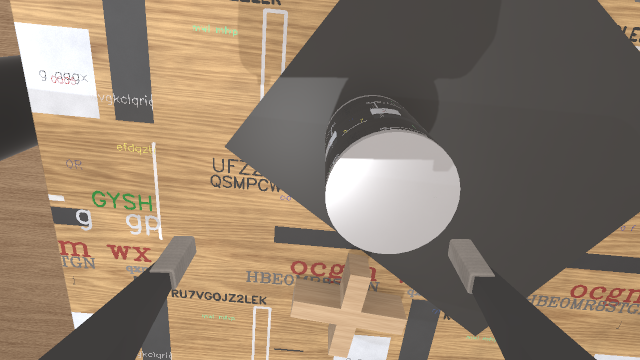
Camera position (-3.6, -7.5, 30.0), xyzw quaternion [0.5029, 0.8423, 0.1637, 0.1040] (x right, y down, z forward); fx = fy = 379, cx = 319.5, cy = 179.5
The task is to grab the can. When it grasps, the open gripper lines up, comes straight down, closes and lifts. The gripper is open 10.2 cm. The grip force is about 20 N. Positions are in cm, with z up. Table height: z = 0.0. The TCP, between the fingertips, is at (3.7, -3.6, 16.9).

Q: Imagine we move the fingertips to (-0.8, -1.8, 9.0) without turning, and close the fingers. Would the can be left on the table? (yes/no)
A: yes
